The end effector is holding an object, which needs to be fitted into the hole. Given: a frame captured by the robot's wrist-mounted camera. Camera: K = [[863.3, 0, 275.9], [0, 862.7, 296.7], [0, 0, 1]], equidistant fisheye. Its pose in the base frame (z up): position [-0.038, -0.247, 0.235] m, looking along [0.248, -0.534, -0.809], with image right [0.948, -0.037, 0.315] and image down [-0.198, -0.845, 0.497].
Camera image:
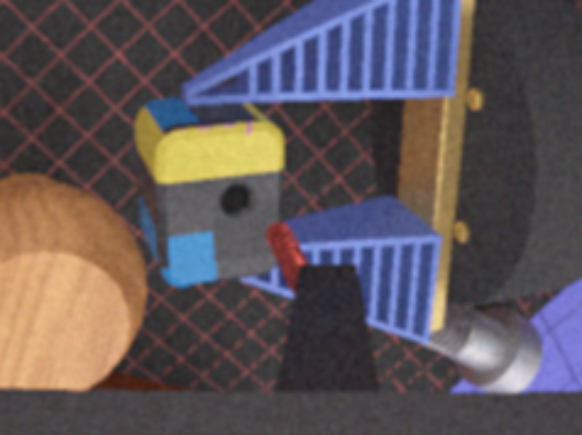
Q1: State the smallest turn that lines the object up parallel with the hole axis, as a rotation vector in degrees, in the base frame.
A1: [-4, 5, 0]
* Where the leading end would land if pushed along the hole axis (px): (250, 198)
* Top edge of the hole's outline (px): (237, 186)
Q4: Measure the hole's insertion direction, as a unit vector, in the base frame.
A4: [-0.01, -0.04, -1.00]
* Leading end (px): (277, 232)
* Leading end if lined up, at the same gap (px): (263, 234)
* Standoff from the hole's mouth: 17.4 mm
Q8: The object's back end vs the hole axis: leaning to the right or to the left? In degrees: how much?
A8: 5 degrees left
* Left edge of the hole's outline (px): (223, 201)
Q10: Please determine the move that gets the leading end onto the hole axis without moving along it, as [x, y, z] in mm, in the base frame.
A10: [-2.8, 0.2, 0.0]
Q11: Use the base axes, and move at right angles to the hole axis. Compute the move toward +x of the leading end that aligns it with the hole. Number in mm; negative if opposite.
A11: -2.8
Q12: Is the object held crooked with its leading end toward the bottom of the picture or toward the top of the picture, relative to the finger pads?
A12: Up
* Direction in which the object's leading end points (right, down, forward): [-0.23, -0.54, 0.81]
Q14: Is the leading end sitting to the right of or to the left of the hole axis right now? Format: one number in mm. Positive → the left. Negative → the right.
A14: -2.8
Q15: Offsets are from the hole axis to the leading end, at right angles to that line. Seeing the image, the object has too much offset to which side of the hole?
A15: The right
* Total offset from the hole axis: 2.8 mm
